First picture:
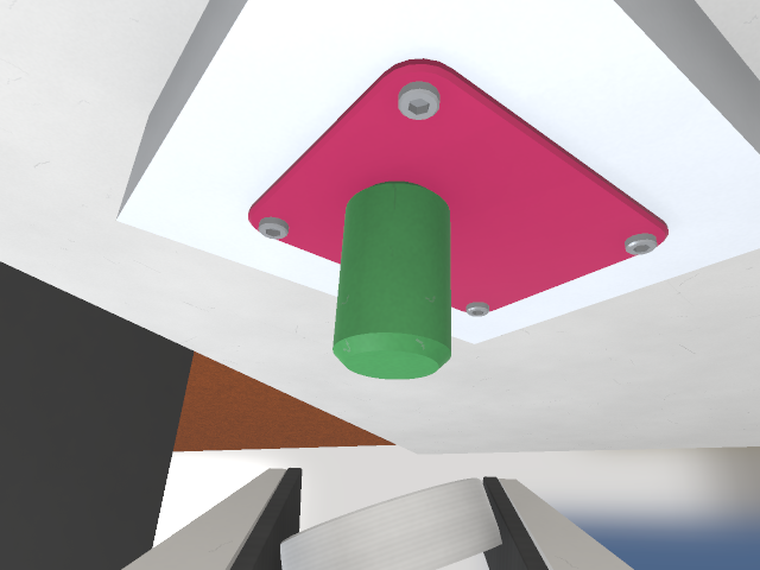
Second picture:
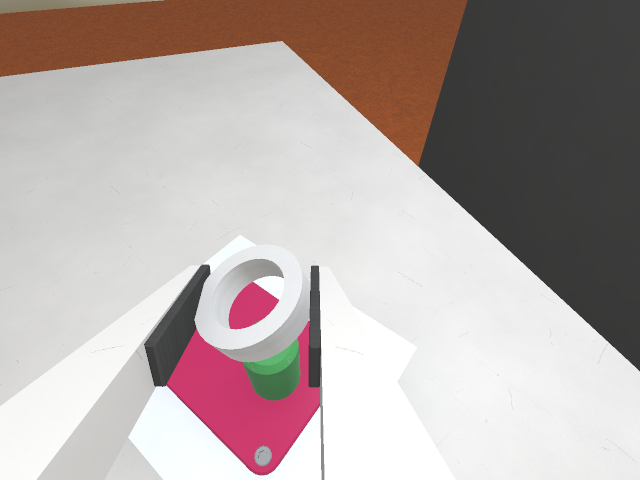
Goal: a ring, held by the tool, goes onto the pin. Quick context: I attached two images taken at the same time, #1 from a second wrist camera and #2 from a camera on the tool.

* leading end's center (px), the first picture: (382, 512)
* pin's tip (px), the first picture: (391, 366)
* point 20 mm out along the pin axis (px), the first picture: (385, 501)
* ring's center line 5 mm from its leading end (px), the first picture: (392, 549)
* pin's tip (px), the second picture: (268, 342)
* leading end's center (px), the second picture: (262, 307)
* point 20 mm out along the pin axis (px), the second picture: (260, 310)
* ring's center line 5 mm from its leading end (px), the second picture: (253, 298)
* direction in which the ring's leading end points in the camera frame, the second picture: [0.31, 0.60, 0.73]
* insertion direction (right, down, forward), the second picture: [-0.02, 0.65, 0.76]
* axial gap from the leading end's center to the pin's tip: 21.4 mm
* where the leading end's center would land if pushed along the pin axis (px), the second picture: (269, 342)
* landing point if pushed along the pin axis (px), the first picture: (388, 366)

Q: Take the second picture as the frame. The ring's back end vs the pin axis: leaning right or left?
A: left

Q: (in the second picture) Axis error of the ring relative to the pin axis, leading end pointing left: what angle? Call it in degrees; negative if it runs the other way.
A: -18.7
